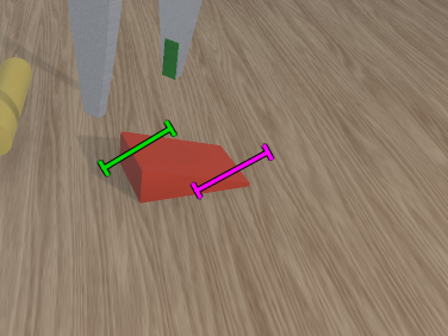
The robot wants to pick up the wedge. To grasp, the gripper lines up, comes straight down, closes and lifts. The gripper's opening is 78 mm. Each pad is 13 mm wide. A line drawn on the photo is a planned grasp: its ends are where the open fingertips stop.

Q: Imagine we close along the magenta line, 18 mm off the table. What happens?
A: The fingers miss it, and close on air.
